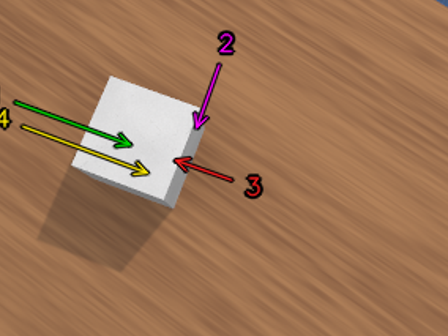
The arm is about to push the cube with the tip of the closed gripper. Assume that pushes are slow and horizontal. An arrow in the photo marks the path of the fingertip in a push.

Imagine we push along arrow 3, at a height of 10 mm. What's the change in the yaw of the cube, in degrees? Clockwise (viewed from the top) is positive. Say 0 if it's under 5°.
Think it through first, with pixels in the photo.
The push goes from (231, 180) to (176, 160).
In the photo, it goes mostly left.
The center of mass is at (143, 145). Projected to the push's height, it's at (146, 149).
The push's line passes through the center of mass.
Pushing left, through the center of mass, slides it with almost no turn.
Answer: 0
